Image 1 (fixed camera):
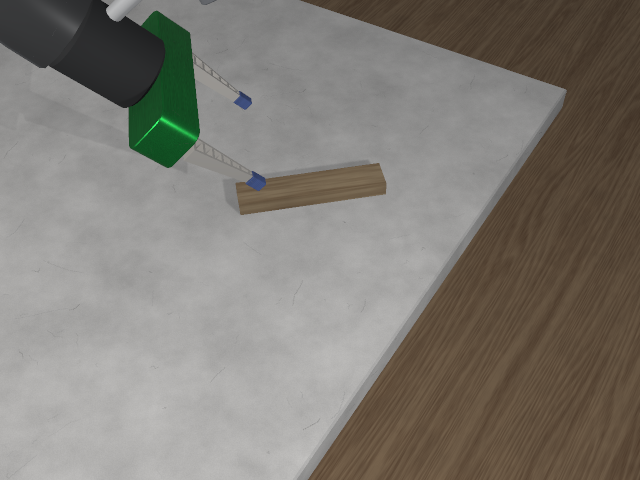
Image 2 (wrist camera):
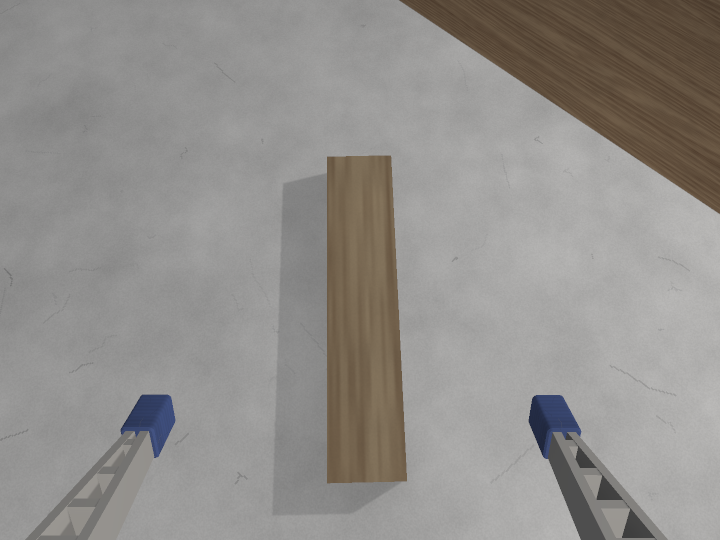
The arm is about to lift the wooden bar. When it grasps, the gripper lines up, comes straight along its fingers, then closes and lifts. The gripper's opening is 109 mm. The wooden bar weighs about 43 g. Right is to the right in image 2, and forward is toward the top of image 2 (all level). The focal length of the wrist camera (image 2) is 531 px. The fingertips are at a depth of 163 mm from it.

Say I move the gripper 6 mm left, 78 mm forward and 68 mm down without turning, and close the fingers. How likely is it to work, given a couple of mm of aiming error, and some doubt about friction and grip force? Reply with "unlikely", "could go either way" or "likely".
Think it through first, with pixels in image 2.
Open fingertips: [229, 256] and [458, 256]
Their height above the table: 7 mm
Way in: clear.
The fingers overlap it by 16 mm from their tips.
Width at the pads: 33 mm
Once gripped, the pads press on it about 5° from head-on.
Weight: about 43 g
Center of mass: [362, 306]
The pads can hold that.
Answer: likely
